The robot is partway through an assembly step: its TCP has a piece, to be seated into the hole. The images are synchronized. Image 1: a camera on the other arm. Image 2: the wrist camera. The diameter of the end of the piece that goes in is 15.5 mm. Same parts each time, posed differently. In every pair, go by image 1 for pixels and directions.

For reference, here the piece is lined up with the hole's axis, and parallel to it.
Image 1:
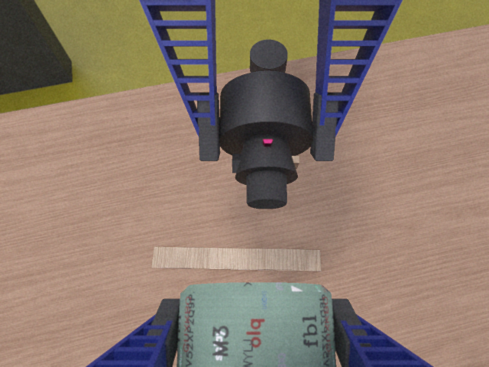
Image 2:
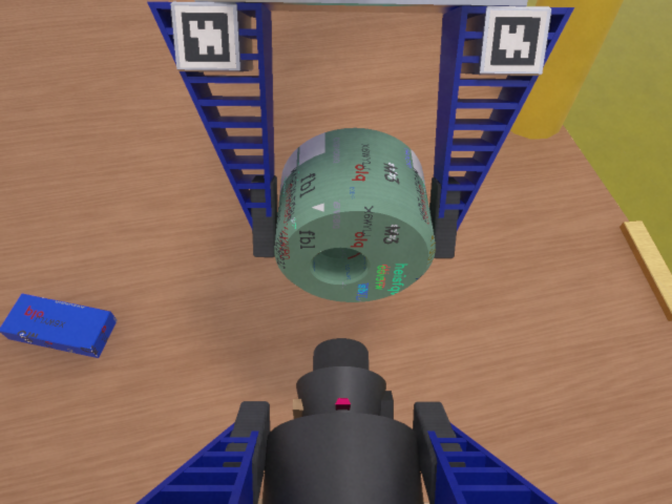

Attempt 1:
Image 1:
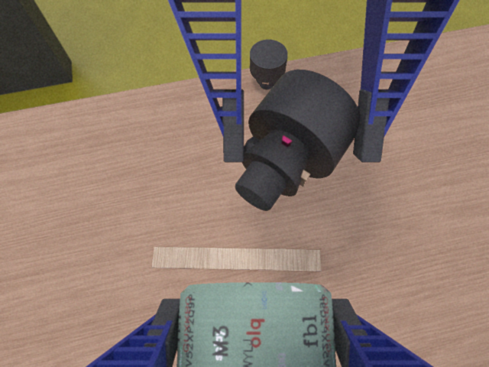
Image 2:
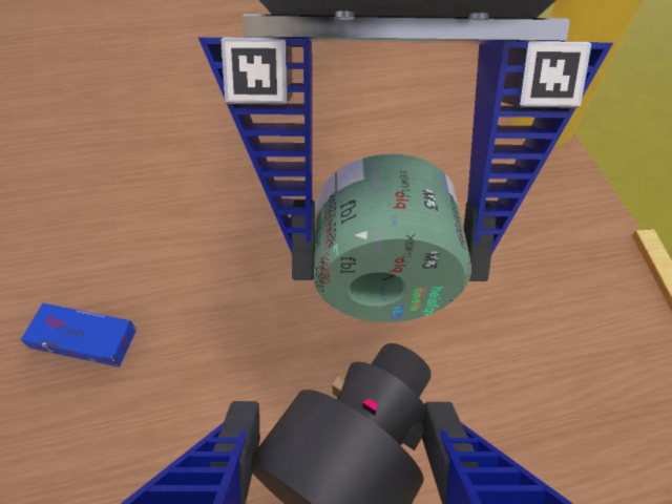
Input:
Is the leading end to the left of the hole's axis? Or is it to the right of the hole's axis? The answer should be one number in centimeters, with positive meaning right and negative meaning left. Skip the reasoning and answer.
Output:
-0.55

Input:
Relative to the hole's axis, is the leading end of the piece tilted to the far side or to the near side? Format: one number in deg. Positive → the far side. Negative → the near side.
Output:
-5.1

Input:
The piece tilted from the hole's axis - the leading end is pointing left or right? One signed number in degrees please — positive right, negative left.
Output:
-34.3

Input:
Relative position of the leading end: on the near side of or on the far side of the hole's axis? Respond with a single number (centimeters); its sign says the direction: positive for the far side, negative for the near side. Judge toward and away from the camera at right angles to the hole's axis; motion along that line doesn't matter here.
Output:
-0.89

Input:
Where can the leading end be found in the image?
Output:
(251, 198)

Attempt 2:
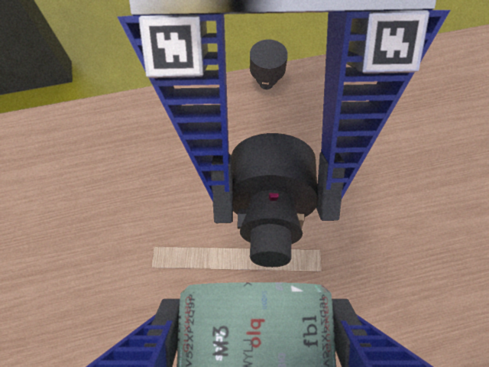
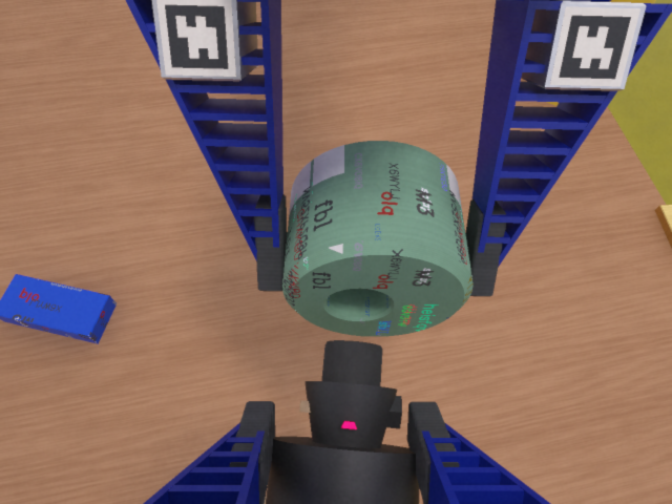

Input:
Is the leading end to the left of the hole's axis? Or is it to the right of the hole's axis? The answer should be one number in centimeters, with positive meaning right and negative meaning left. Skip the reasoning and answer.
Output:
0.09

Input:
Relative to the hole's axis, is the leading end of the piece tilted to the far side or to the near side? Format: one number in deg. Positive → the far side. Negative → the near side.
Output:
-16.6

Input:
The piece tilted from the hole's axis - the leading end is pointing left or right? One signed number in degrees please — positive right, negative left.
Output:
-2.6

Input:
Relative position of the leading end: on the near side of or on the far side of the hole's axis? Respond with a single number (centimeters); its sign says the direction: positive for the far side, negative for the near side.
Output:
0.36

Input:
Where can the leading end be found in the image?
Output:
(270, 259)

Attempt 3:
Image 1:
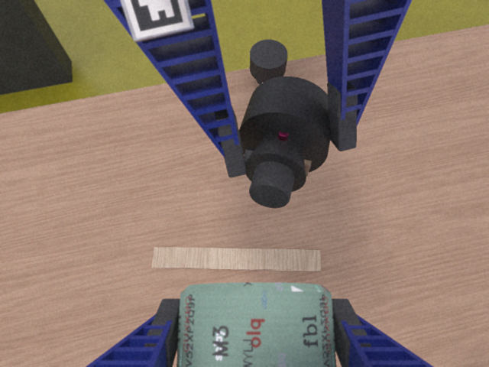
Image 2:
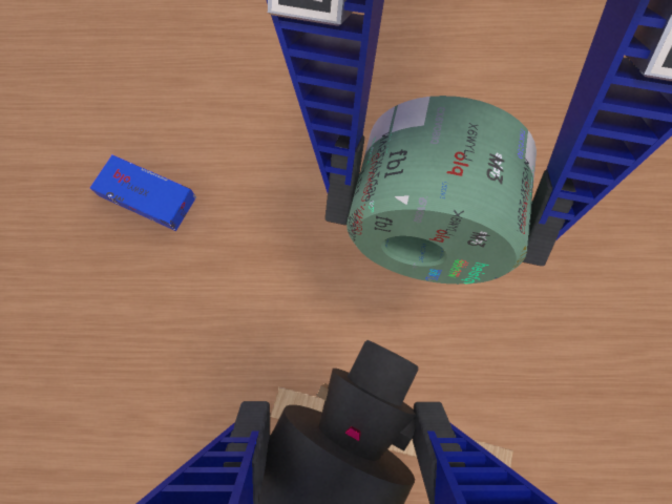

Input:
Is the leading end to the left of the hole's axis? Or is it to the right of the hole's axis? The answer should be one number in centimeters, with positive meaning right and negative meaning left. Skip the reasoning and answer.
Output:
0.08

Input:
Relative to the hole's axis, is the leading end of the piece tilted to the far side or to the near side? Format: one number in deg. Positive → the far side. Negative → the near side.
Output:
-17.5

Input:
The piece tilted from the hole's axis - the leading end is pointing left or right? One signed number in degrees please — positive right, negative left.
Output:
-13.2

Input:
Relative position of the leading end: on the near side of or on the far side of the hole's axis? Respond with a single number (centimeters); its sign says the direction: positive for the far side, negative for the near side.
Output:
-0.42

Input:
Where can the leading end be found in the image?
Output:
(268, 197)

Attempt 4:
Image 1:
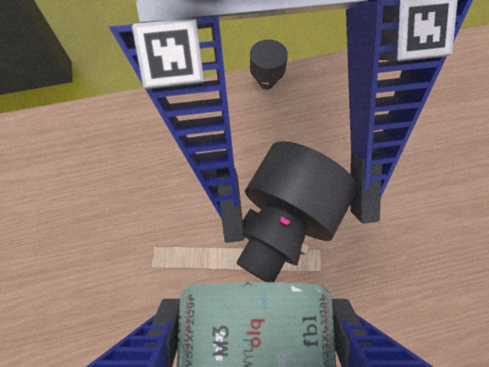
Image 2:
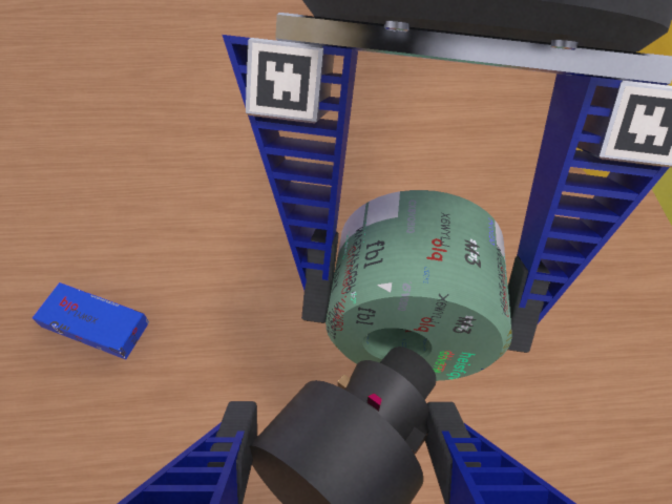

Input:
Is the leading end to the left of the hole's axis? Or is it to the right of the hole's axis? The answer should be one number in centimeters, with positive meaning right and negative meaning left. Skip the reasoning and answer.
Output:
-0.52

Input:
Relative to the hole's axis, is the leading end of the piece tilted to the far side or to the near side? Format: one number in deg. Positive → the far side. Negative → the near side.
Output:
1.4

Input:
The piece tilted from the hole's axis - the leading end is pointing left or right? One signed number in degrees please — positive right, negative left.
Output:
-30.5

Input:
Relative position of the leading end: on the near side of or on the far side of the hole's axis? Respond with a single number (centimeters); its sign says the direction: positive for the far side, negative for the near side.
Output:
0.22

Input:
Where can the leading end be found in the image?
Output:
(253, 274)
